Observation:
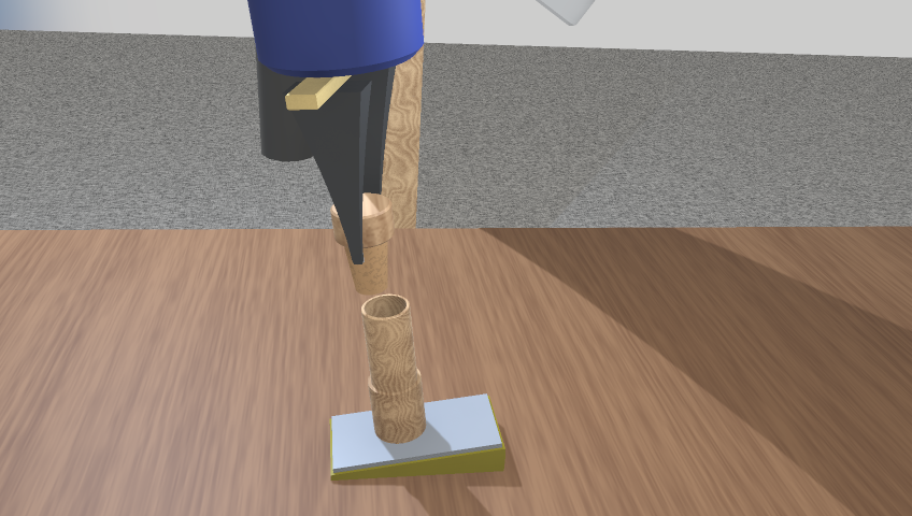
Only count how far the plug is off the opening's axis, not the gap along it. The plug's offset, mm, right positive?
-6 mm

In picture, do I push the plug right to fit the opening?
Yes

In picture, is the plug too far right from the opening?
No

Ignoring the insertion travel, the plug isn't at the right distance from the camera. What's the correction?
Bring it closer to the camera.

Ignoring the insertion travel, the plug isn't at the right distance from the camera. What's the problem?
It's too far from the camera.

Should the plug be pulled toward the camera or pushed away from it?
pulled
